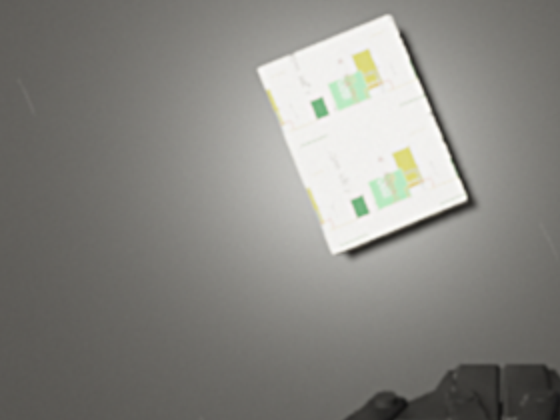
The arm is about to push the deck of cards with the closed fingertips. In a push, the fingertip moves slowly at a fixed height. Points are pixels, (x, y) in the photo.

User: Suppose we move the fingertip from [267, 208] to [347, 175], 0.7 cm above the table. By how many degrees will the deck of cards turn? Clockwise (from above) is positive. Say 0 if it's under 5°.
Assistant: -27
